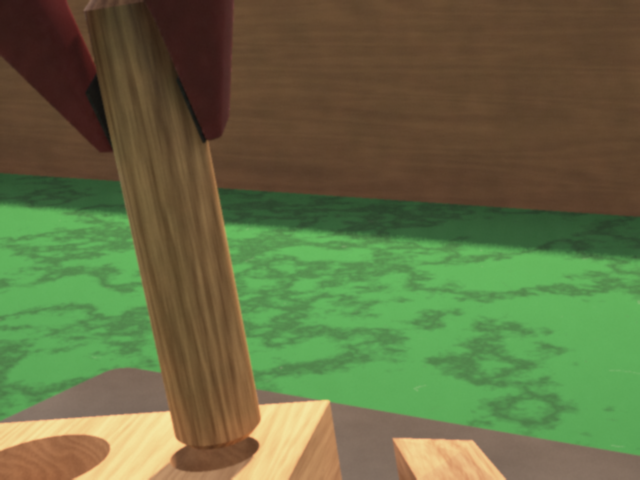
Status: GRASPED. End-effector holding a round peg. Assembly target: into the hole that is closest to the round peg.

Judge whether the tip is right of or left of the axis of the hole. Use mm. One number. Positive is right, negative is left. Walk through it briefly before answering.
Tip at [219, 433], hole at [214, 452]
Gap along the axis ≈ 4.5 mm
Pushed straight in, it lands at [222, 450]
Its miss has a component of 8.0 px right
Scale that way ≈ 4.16 px/mm
Offset = 8.0 / 4.16 = 1.9 mm
=> 1.9
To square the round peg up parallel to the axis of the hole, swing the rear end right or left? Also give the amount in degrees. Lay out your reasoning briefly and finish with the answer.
Tip at [219, 433]
50 mm back along its center line: [179, 235]
If it were straight, that would be at [183, 232]
The difference has a component of 5.1 px left
At about 4.36 px/mm, that's 5.1 / 4.36 = 1.2 mm
Its rear end leans asin(1.2 / 50) = 1° that way, so its tip points right
=> right, 1°
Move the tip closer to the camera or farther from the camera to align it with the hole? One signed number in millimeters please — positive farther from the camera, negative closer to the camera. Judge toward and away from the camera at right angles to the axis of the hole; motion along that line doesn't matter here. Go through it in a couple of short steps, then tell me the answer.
Tip at [219, 433], hole at [214, 452]
Gap along the axis ≈ 4.5 mm
Pushed straight in, it lands at [222, 450]
Its miss has a component of 0.7 px farther from the camera
Scale that way ≈ 1.51 px/mm
Offset = 0.7 / 1.51 = 0.5 mm
=> -0.5
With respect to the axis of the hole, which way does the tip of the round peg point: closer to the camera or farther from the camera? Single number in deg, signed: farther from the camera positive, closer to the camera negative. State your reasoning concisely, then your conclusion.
Tip at [219, 433]
50 mm back along its center line: [179, 235]
If it were straight, that would be at [183, 232]
The difference has a component of 2.1 px closer to the camera
At about 0.73 px/mm, that's 2.1 / 0.73 = 2.9 mm
Its rear end leans asin(2.9 / 50) = 3° that way, so its tip points farther from the camera
=> 3
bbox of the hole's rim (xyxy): [170, 434, 259, 471]
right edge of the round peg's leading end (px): [254, 425]
